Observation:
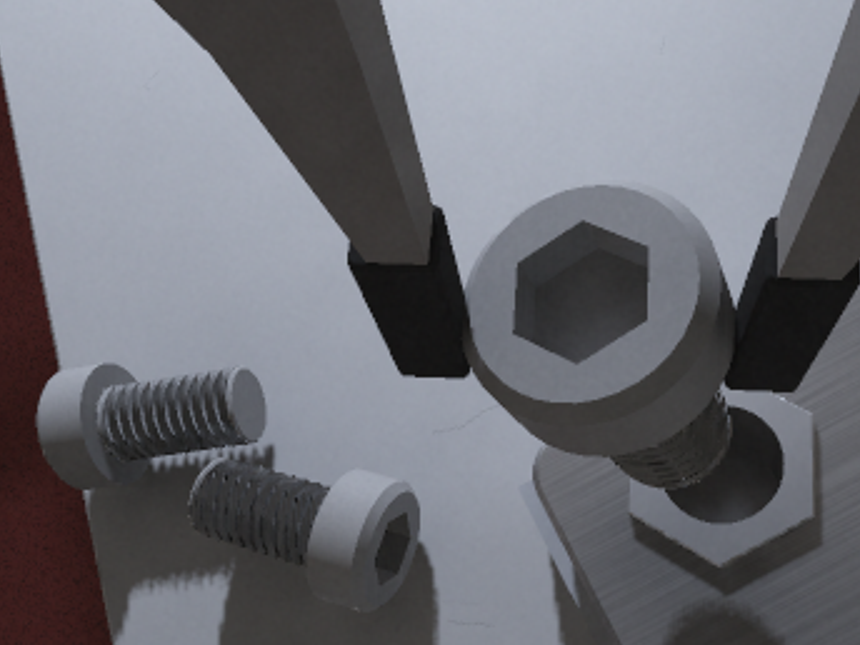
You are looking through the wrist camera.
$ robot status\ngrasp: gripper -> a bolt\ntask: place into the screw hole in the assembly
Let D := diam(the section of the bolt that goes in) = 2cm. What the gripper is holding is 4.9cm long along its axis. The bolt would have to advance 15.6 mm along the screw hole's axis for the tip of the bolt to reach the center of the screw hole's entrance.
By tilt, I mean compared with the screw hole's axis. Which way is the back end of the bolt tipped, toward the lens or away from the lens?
Away from the lens
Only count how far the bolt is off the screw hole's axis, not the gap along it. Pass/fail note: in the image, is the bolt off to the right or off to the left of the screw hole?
Off to the left
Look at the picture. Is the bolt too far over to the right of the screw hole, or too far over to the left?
left
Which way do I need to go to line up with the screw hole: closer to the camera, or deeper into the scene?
Closer to the camera.
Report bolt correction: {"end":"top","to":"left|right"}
{"end":"top","to":"right"}
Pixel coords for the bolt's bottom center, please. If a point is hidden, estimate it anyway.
(670, 430)
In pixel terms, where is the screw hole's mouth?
(720, 463)
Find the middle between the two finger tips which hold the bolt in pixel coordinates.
(597, 357)
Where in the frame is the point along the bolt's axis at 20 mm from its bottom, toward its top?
(640, 383)
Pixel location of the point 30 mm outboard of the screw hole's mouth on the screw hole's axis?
(712, 403)
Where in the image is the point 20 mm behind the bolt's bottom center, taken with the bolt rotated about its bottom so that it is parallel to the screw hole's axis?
(658, 385)
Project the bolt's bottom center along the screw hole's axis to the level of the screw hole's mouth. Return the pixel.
(678, 458)
